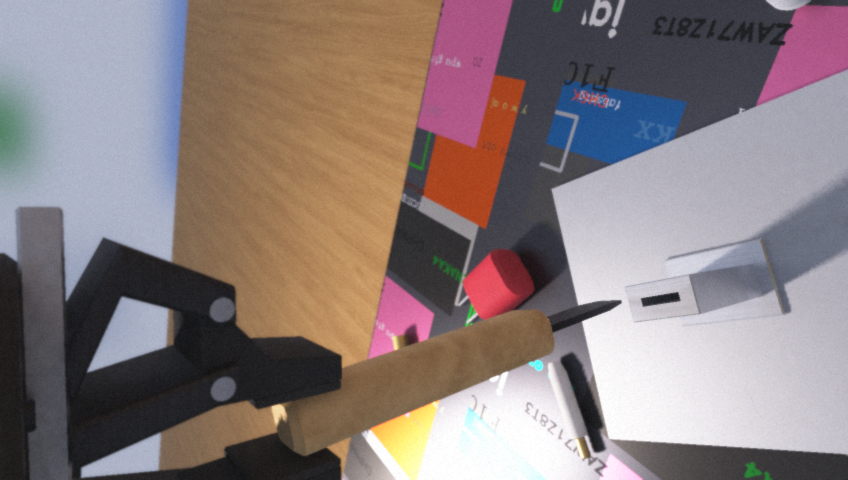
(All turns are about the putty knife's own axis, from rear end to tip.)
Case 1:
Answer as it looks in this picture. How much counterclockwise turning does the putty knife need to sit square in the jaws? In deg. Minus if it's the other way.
-12
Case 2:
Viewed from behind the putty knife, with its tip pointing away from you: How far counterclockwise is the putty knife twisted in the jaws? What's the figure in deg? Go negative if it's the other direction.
12
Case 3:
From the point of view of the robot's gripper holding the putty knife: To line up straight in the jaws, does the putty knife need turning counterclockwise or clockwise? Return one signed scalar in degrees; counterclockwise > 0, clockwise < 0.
-12
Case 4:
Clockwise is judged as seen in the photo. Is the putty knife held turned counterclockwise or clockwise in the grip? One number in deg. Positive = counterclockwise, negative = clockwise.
12
